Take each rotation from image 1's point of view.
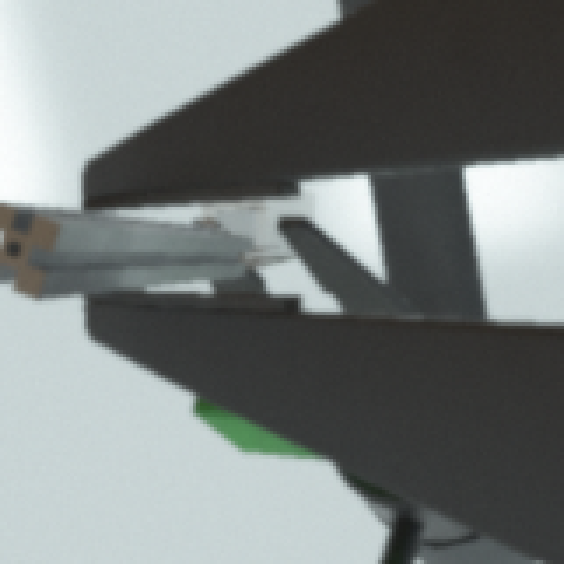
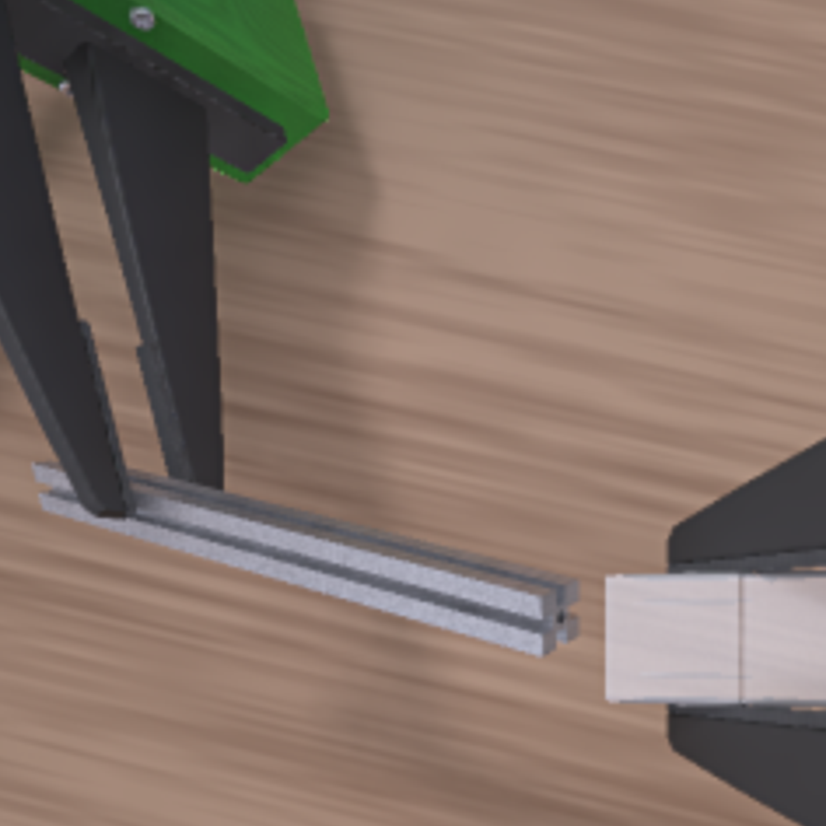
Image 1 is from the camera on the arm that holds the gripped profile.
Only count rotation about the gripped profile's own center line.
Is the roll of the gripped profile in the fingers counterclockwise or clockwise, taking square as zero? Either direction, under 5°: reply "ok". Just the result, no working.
Clockwise
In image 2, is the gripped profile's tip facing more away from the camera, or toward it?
Toward
